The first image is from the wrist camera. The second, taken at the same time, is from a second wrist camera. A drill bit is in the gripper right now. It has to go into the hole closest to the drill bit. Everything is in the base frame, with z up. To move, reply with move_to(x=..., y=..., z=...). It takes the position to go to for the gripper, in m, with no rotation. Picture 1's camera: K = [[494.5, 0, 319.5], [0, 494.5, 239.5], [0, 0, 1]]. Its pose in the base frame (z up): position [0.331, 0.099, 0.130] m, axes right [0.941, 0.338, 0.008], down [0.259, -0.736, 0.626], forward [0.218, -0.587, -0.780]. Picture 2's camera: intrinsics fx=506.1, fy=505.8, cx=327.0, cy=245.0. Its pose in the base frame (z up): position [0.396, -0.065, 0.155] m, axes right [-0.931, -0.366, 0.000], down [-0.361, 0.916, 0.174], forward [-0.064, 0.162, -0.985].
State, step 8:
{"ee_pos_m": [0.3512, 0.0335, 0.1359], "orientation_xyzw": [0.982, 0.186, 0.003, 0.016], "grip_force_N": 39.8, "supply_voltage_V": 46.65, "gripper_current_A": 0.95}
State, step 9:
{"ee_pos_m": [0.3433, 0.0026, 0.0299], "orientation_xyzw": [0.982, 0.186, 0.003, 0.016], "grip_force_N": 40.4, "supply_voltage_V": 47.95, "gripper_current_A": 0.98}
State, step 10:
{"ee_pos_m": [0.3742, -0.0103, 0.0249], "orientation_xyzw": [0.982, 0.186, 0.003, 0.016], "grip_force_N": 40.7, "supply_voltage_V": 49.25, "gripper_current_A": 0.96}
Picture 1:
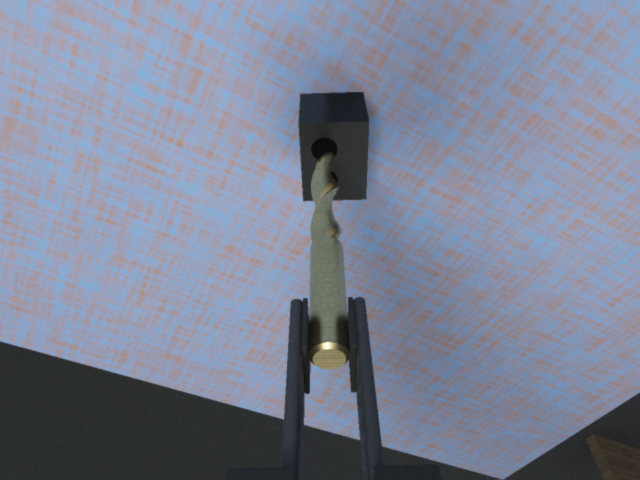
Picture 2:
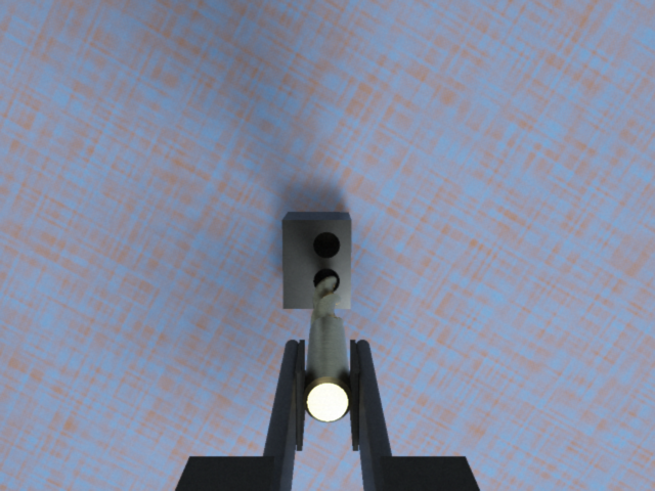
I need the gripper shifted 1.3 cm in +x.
move_to(x=0.3872, y=-0.0103, z=0.0249)

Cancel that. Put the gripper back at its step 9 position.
move_to(x=0.3433, y=0.0026, z=0.0299)

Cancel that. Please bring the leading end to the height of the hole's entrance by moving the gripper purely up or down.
move_to(x=0.3742, y=-0.0103, z=0.0133)
